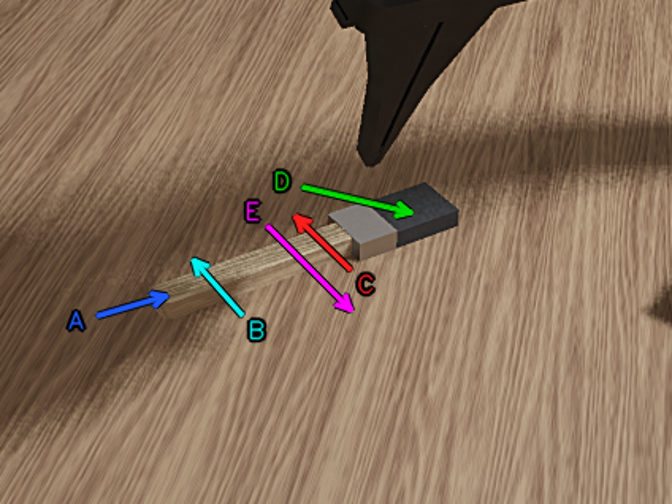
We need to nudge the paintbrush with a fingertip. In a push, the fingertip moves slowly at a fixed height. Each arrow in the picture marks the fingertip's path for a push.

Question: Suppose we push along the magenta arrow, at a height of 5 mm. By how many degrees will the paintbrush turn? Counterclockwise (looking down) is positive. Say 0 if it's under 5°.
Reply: 45
